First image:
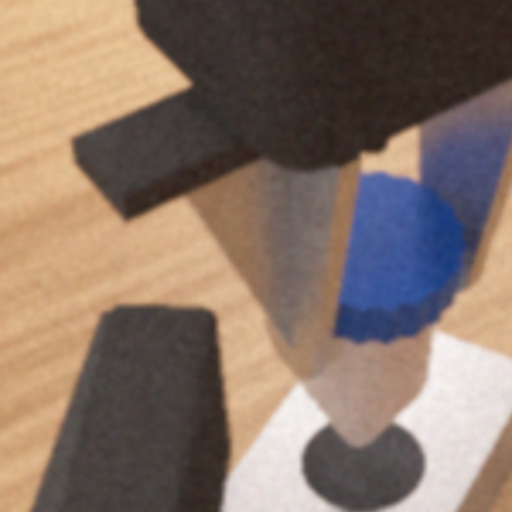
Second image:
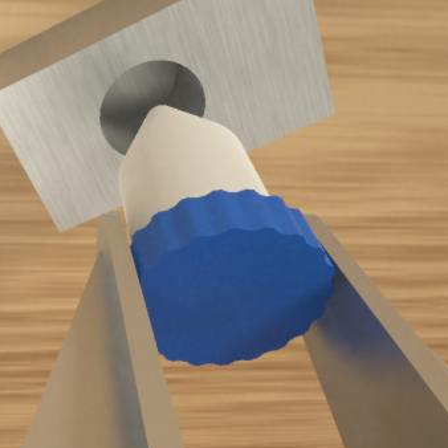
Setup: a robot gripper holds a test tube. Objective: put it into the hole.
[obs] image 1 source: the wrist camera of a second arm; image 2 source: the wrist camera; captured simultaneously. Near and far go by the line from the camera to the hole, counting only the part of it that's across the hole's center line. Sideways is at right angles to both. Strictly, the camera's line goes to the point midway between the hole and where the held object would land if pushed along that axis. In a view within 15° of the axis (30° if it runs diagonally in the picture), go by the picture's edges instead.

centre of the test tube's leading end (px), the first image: (358, 433)
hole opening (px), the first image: (363, 461)
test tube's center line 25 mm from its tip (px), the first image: (362, 363)
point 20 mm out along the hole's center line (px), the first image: (364, 400)
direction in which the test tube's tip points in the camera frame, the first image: [-0.07, 0.62, 0.78]
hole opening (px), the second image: (152, 112)
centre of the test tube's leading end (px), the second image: (160, 117)
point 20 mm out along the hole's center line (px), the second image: (172, 145)
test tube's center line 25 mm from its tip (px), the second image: (181, 175)
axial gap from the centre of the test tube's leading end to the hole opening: 8 mm
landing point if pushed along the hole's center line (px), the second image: (152, 105)
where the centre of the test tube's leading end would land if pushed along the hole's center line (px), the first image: (357, 456)
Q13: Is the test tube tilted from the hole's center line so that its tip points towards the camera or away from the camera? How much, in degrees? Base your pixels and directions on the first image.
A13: 7° away
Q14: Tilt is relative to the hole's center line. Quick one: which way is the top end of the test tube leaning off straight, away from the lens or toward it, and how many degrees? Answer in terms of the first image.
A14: Toward the lens, 7°
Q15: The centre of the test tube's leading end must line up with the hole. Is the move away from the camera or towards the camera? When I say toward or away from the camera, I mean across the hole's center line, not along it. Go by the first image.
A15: towards
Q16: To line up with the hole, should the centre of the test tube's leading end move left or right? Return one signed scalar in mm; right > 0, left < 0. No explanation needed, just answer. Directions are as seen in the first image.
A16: +1
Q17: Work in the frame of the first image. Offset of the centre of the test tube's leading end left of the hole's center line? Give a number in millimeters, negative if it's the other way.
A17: +1
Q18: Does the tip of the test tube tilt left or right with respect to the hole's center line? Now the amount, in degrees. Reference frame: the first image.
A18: 2° left
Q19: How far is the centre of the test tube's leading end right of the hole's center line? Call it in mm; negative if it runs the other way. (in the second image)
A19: +1
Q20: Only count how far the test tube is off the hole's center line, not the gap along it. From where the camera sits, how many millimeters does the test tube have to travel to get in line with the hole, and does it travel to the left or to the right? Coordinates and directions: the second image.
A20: 1 mm, to the left
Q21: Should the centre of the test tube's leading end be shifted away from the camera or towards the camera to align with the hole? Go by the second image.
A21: away
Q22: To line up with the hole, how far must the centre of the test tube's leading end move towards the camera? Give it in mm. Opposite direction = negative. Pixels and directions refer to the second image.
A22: -2
